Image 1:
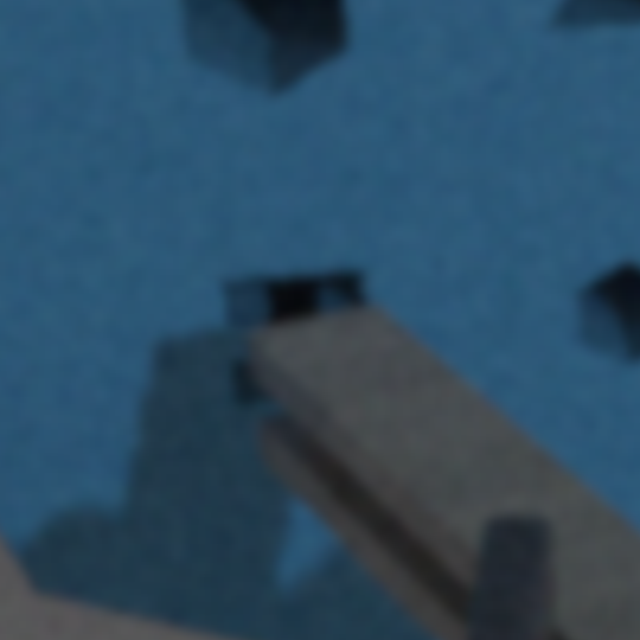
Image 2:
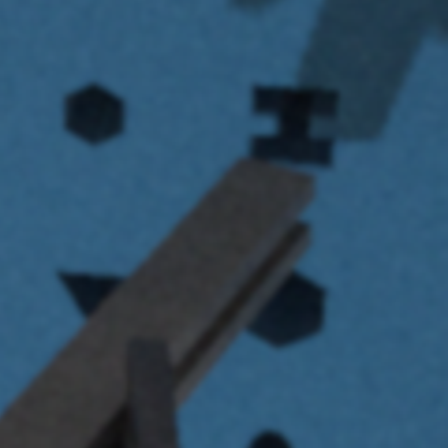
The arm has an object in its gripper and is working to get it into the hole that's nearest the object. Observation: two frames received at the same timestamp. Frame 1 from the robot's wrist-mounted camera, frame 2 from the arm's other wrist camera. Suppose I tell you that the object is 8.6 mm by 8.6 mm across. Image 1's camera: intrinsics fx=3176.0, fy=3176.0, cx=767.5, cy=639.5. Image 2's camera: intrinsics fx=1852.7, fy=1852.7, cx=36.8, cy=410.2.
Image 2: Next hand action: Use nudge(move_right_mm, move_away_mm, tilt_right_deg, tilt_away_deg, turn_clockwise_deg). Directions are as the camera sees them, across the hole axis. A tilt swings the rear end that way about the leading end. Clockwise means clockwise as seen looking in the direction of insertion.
nudge(1.0, -3.0, 19, -4, -1)
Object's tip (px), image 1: [319, 382]
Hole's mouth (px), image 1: [297, 341]
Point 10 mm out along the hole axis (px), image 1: [303, 411]
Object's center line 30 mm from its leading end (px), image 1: [524, 576]
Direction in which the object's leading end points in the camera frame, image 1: [-0.48, -0.42, 0.77]
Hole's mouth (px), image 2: [294, 127]
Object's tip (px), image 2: [275, 201]
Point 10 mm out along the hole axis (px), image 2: [289, 168]
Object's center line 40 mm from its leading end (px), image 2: [99, 405]
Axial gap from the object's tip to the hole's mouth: 12 mm
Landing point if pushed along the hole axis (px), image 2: [281, 150]
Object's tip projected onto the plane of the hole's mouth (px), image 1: [311, 300]

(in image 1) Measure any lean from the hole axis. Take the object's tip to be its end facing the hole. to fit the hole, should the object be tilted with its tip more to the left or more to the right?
right

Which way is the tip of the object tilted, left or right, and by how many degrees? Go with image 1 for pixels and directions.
Left, 20 degrees
